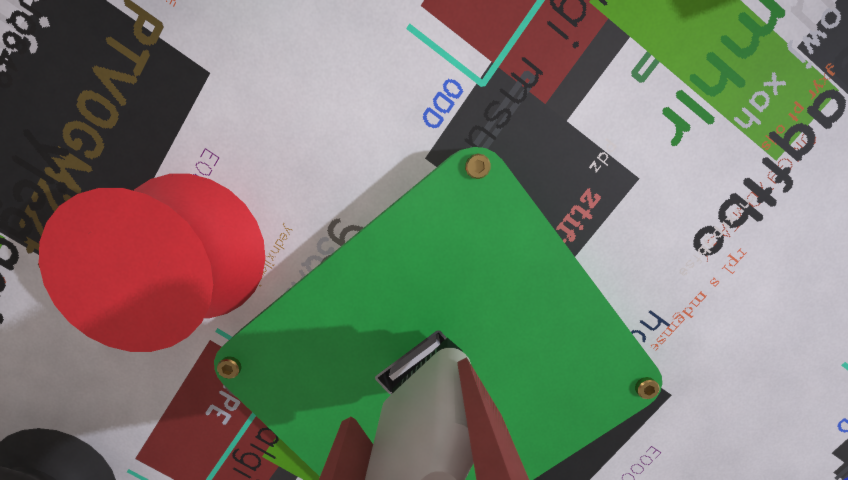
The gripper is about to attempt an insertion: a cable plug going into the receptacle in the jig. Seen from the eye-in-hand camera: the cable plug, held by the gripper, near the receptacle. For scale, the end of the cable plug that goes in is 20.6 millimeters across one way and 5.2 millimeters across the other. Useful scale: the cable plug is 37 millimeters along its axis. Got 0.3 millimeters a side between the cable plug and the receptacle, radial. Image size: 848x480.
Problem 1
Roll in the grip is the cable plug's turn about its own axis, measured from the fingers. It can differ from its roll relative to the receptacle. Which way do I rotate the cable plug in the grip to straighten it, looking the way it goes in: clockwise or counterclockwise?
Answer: clockwise

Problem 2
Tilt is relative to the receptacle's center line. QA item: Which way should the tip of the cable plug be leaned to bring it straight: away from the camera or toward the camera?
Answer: The tip should be leaned 3° away from the camera.

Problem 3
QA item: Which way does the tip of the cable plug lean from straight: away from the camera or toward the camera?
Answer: The tip leans 3° toward the camera.

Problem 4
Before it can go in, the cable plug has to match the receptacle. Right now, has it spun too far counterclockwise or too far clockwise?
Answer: counterclockwise

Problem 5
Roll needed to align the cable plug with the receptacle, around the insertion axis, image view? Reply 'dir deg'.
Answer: cw 8

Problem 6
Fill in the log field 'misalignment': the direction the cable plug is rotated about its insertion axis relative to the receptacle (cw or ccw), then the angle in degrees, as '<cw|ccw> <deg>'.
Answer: ccw 8

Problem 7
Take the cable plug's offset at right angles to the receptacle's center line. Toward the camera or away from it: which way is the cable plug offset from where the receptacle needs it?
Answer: Toward

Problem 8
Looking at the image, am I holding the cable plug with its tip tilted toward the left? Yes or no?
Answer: No

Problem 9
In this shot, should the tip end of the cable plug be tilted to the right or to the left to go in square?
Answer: It should be tilted to the left.

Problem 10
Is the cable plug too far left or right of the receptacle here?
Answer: right

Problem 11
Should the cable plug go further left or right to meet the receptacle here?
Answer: left
